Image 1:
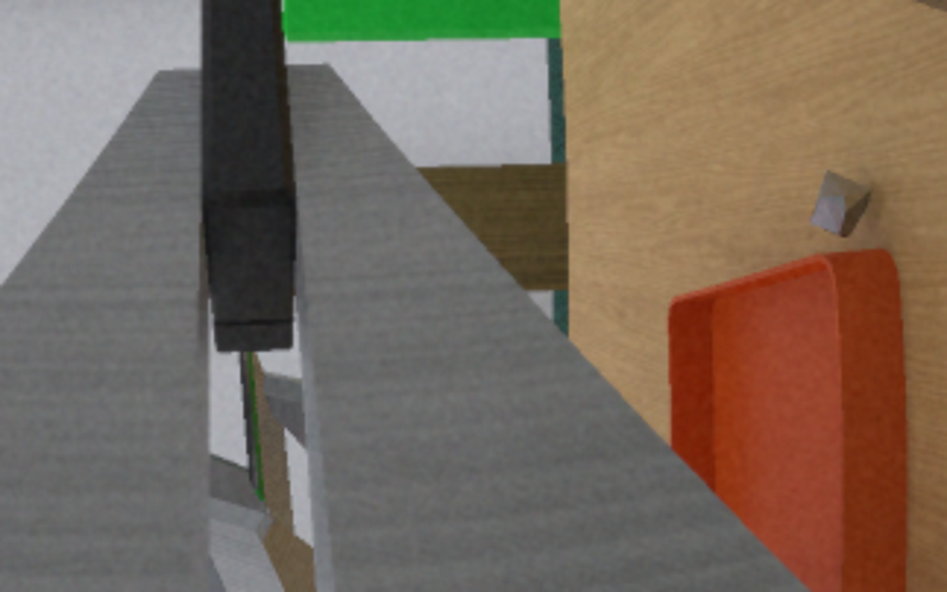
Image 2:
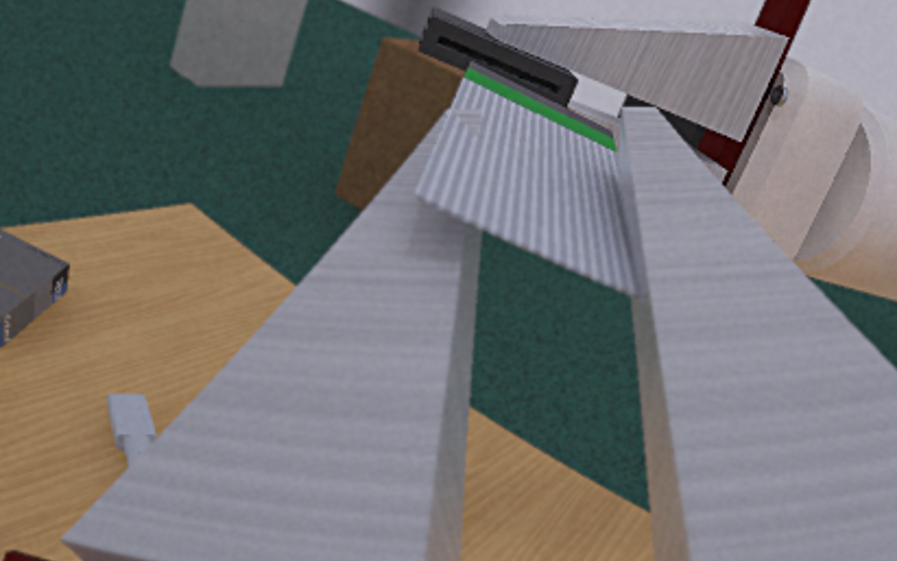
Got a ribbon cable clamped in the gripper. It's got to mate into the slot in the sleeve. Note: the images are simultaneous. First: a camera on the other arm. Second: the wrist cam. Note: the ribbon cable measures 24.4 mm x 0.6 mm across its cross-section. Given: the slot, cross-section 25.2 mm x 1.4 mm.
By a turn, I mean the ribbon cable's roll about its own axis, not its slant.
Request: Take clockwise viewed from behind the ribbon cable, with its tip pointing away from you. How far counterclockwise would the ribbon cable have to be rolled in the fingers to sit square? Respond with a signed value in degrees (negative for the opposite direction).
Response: +28

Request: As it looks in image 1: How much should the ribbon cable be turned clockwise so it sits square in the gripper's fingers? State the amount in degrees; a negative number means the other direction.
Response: +28

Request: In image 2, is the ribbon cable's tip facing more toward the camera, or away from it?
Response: away

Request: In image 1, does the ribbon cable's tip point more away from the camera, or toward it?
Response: toward

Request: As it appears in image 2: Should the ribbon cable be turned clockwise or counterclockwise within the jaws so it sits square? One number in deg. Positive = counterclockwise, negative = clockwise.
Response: +28

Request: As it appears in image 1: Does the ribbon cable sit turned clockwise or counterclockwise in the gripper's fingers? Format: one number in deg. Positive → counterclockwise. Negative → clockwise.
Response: +28
